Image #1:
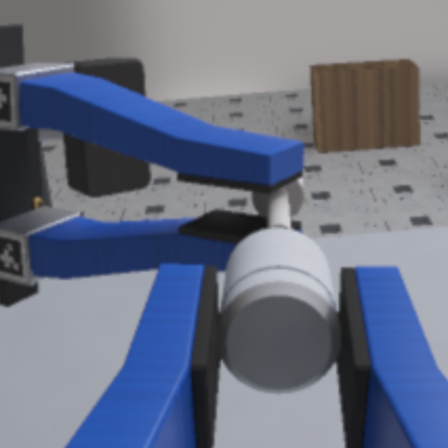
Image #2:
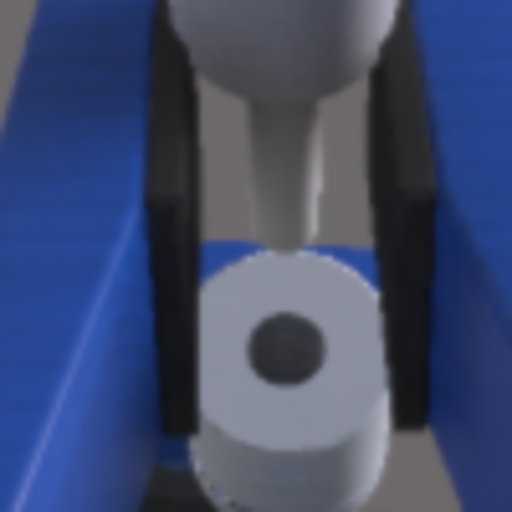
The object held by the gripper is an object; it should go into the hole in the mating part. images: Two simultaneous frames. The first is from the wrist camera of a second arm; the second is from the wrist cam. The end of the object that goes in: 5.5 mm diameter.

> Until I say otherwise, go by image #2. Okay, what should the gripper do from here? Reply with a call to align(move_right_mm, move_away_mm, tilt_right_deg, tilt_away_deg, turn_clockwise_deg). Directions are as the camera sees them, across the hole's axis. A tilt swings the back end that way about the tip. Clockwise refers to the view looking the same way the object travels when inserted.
align(0.0, -0.6, 0, 0, 0)
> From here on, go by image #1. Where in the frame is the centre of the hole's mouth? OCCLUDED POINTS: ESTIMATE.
(277, 277)
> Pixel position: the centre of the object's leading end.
(279, 235)
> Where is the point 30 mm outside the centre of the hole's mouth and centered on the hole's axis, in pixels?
(276, 232)
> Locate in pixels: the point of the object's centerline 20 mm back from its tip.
(278, 211)
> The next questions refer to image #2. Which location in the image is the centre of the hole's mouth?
(286, 349)
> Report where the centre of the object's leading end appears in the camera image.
(284, 223)
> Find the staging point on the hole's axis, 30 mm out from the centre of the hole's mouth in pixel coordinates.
(284, 219)
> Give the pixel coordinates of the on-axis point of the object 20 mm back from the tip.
(283, 111)
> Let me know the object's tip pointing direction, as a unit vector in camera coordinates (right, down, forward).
[-0.03, 0.58, 0.81]
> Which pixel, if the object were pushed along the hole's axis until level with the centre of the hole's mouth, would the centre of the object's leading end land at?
(286, 343)
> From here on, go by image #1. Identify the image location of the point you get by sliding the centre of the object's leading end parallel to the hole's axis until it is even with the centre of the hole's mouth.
(280, 277)
